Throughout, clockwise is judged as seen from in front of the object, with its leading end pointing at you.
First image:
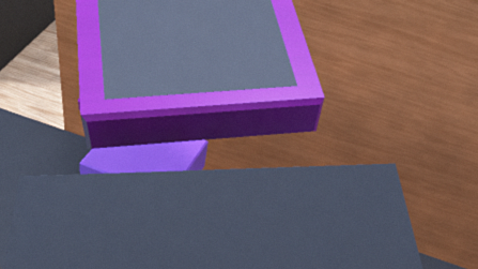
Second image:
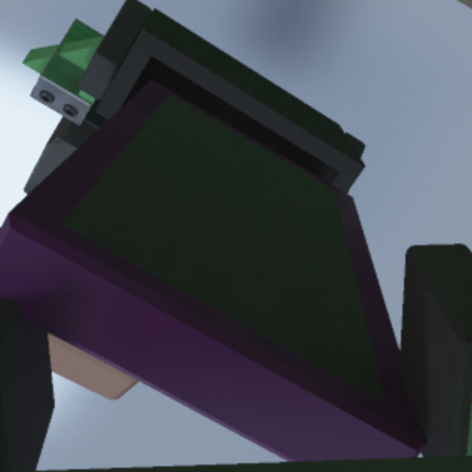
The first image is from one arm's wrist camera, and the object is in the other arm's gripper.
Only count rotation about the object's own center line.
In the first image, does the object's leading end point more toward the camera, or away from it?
toward

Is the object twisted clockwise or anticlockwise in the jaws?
anticlockwise
